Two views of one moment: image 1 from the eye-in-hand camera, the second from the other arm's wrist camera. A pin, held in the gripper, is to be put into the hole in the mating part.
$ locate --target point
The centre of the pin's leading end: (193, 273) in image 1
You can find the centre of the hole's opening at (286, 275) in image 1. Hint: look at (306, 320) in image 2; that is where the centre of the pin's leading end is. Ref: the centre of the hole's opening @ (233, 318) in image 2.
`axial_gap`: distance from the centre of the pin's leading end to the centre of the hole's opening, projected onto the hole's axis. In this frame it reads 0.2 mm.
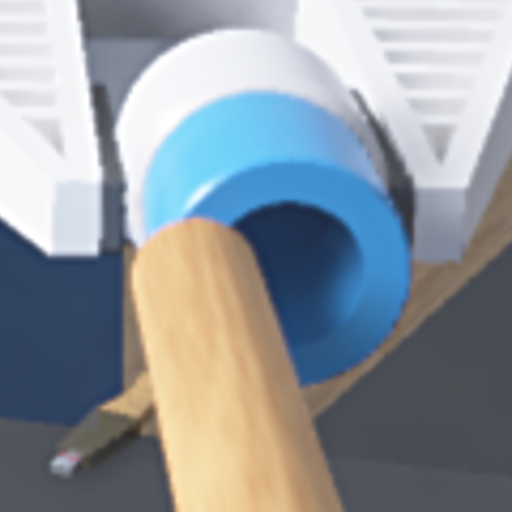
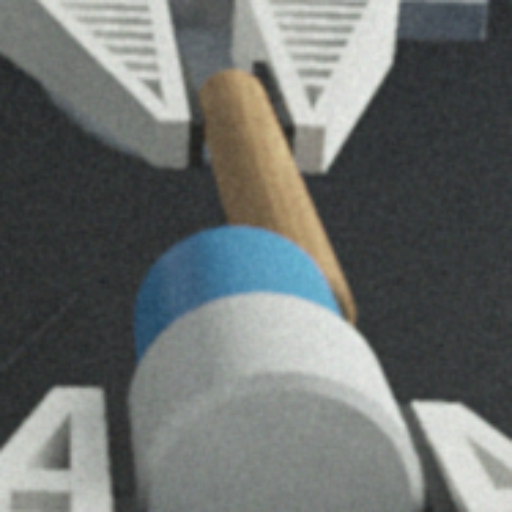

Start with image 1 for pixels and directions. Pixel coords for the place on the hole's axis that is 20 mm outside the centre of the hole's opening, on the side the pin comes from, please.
(322, 371)

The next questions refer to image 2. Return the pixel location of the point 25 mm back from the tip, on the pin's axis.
(274, 227)

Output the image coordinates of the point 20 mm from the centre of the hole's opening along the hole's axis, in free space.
(214, 243)

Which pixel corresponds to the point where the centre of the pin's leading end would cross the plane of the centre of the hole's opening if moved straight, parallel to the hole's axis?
(306, 321)

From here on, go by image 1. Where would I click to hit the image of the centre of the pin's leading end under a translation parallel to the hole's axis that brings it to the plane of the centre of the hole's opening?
(193, 273)

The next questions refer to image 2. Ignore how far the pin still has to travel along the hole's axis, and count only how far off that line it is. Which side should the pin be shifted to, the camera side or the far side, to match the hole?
The camera side, 2.6 mm.

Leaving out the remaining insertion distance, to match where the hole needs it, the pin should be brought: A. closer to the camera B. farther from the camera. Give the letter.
A

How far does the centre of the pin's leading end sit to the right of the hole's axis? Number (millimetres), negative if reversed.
7.4
